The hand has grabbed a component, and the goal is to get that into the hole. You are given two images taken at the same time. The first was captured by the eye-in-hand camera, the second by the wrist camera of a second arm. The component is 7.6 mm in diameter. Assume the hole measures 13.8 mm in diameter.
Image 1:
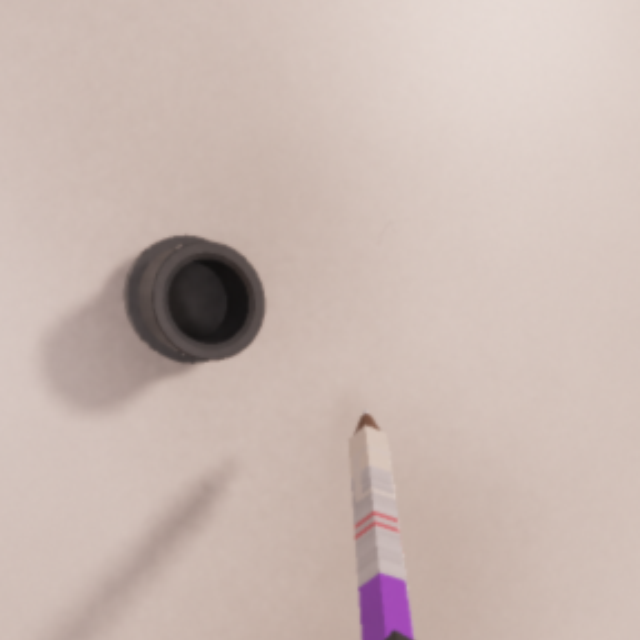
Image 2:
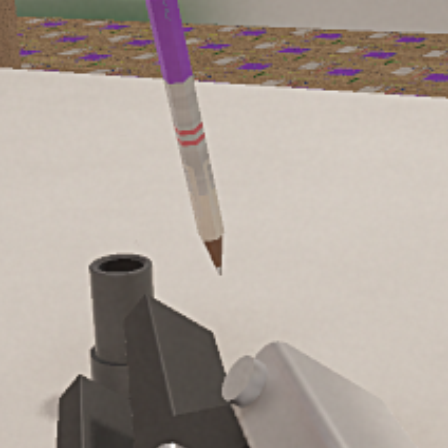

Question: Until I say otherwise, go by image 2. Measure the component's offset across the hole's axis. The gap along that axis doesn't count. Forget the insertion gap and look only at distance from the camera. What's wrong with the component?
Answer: Too close to the camera.
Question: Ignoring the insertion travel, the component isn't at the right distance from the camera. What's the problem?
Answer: It's too close to the camera.
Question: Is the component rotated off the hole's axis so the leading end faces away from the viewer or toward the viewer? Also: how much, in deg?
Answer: 19° away
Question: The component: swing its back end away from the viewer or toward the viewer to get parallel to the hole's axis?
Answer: Away
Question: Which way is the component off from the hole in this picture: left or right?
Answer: right
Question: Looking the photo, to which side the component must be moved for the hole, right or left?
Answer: Left
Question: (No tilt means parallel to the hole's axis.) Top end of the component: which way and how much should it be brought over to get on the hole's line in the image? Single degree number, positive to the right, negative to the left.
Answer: 9°
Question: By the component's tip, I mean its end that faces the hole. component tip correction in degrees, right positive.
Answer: -9
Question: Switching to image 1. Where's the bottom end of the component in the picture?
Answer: (365, 411)
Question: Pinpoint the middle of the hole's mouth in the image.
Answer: (209, 301)
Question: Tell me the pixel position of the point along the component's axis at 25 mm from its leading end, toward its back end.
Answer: (371, 470)
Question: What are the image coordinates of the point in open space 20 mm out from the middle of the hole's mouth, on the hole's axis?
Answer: (226, 303)
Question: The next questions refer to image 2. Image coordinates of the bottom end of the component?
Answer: (220, 275)
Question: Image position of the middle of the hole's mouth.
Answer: (120, 263)
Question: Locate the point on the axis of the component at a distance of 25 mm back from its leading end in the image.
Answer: (205, 206)
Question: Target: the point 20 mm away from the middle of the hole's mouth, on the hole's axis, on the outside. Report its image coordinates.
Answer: (116, 199)
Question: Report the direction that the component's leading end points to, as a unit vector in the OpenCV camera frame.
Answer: [0.19, 0.69, 0.70]
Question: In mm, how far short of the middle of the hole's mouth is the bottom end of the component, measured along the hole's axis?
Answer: 0.3 mm
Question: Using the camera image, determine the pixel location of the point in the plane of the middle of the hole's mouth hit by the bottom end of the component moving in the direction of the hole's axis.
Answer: (220, 276)
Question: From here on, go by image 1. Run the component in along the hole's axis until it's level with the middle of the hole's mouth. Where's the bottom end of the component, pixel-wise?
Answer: (365, 410)
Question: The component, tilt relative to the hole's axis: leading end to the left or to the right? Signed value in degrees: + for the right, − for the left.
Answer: 12
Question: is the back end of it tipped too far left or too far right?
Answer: left
